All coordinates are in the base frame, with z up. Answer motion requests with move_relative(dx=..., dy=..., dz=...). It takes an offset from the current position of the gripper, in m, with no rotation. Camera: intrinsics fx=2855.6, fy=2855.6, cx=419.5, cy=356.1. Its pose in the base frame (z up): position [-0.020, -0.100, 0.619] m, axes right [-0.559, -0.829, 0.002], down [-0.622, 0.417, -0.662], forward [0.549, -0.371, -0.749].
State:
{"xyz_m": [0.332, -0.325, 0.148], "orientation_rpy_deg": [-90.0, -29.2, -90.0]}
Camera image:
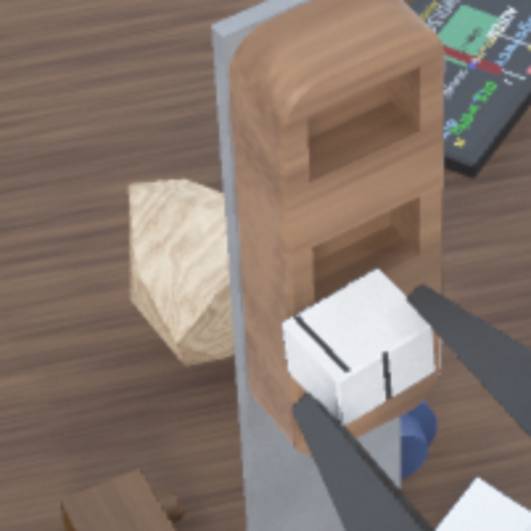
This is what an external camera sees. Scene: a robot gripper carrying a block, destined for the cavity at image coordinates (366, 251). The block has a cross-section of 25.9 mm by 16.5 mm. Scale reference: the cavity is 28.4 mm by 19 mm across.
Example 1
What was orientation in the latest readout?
[-90.0, -29.2, -90.0]
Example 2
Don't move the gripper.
move_relative(dx=0.000, dy=0.000, dz=0.000)
